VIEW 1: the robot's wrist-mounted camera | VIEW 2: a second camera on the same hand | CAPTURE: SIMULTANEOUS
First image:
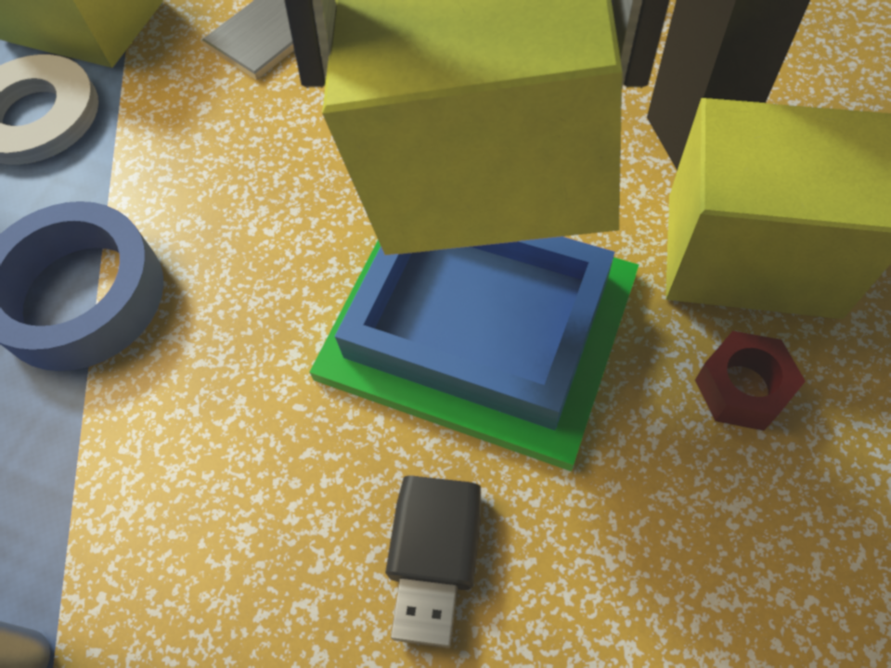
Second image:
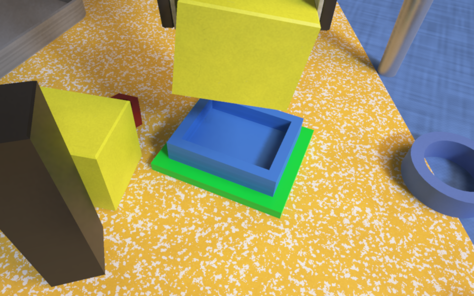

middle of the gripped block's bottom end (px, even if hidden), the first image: [497, 176]
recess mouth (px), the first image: [477, 293]
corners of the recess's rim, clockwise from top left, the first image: [419, 212], [589, 262], [544, 384], [363, 324]
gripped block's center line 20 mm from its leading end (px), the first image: [482, 99]
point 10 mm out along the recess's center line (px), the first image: [476, 270]
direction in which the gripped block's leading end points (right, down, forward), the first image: [0.18, 0.48, 0.86]
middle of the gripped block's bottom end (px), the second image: [231, 75]
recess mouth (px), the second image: [238, 129]
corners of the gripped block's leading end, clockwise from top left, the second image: [184, 43], [279, 59], [283, 110], [174, 94]
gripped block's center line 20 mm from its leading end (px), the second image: [241, 32]
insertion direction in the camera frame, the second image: [-0.05, 0.66, 0.75]
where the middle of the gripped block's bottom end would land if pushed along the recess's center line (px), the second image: [228, 136]
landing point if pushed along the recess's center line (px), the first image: [496, 275]
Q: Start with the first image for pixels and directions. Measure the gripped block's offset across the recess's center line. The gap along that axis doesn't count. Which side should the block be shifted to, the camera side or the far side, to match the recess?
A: The camera side, 4.9 mm.
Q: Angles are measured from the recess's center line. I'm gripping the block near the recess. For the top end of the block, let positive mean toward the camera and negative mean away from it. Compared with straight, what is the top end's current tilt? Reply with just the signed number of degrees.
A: -2
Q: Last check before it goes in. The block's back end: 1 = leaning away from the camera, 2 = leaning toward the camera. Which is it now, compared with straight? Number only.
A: 1
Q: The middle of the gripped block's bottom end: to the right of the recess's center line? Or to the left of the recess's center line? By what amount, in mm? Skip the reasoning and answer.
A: 4.5 mm right
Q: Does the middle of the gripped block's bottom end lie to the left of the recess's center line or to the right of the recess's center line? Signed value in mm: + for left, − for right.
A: -4.5
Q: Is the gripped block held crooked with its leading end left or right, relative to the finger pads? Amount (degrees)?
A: 10 degrees right
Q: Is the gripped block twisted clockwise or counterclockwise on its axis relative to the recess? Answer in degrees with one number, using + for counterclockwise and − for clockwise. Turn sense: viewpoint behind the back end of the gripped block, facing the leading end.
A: 22
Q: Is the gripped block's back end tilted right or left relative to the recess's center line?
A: left
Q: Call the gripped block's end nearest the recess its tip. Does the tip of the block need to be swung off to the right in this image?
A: No.
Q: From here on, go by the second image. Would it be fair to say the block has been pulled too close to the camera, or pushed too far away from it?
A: pulled
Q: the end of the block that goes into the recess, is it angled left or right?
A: left
